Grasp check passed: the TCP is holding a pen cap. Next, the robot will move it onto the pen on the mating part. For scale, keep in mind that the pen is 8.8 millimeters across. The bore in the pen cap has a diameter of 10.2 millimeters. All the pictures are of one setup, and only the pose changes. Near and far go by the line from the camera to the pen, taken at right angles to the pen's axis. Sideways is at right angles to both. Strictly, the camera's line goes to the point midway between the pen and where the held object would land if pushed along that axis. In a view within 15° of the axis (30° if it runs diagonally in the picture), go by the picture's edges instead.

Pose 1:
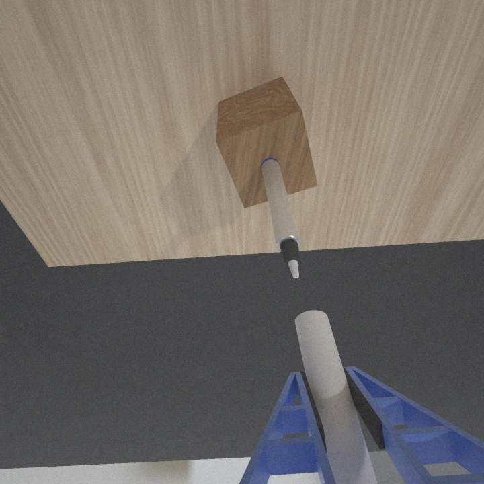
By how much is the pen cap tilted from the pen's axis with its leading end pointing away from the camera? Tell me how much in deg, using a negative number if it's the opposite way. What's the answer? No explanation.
-2
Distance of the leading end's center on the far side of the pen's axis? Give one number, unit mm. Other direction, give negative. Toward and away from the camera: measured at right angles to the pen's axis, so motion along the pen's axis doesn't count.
+4
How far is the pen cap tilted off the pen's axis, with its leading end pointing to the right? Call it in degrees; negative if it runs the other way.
0
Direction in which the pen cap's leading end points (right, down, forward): [-0.04, -0.68, 0.73]

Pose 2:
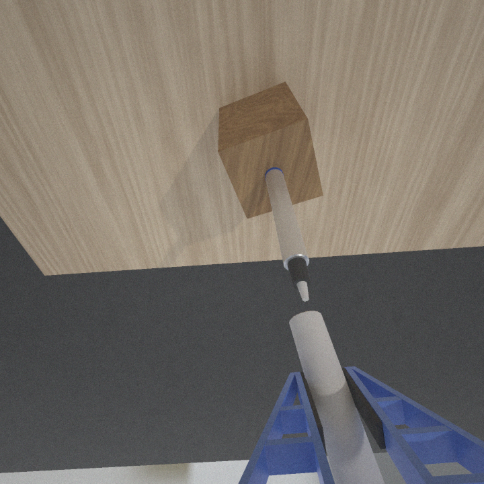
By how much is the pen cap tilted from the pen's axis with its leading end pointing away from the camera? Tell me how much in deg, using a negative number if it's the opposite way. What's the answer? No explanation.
-9
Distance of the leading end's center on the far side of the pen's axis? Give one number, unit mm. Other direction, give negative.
0
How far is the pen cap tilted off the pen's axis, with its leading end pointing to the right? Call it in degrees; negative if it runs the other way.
-5
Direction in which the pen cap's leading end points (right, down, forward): [-0.15, -0.75, 0.65]

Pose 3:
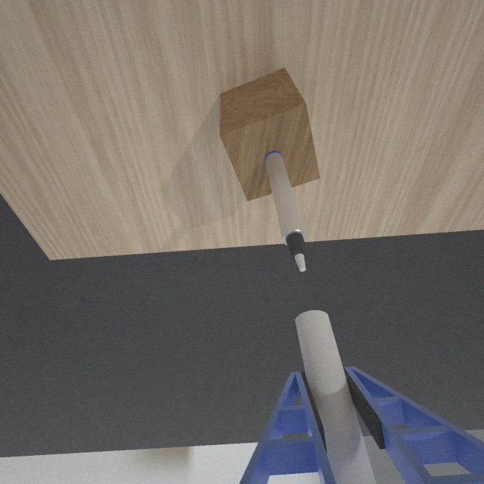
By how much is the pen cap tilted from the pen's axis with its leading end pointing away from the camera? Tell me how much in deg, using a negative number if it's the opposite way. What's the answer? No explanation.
-3
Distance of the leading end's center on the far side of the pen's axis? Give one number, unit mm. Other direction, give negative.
+1
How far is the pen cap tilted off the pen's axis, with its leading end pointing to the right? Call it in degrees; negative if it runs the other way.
+1
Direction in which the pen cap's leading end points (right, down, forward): [-0.04, -0.72, 0.69]

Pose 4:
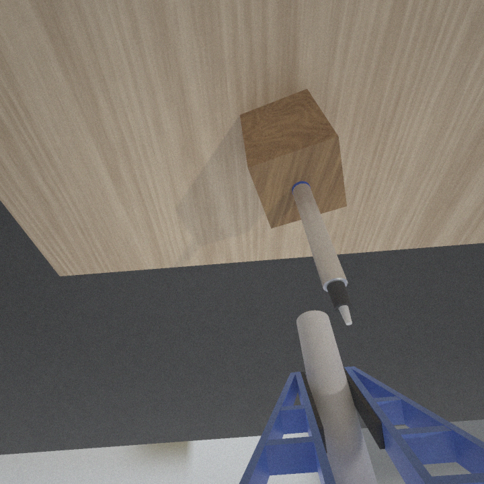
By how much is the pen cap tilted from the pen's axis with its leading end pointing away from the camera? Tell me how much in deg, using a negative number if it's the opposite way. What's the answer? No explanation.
+6
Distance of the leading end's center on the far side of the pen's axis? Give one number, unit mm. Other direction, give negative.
-16
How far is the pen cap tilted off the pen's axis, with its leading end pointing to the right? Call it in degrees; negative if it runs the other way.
+1
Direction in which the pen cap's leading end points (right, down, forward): [0.00, -0.63, 0.78]

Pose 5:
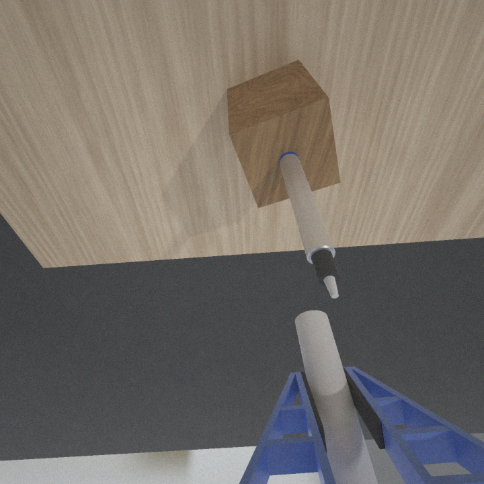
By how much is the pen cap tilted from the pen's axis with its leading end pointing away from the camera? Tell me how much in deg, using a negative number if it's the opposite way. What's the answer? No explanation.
0
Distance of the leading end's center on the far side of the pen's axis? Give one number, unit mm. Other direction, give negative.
+11
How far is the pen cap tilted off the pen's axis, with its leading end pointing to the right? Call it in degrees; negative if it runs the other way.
0
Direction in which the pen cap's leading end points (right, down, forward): [-0.04, -0.68, 0.73]

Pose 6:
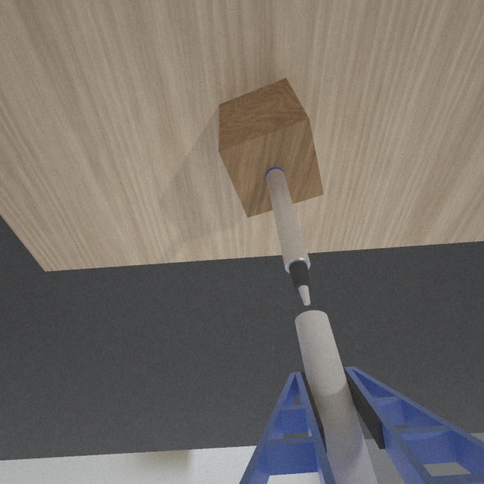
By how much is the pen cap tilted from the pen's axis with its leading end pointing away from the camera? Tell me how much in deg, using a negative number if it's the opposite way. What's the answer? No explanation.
0
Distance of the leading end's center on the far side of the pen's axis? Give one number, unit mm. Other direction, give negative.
0
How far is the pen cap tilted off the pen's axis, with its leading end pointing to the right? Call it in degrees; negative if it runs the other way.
0
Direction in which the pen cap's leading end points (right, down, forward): [-0.04, -0.68, 0.73]
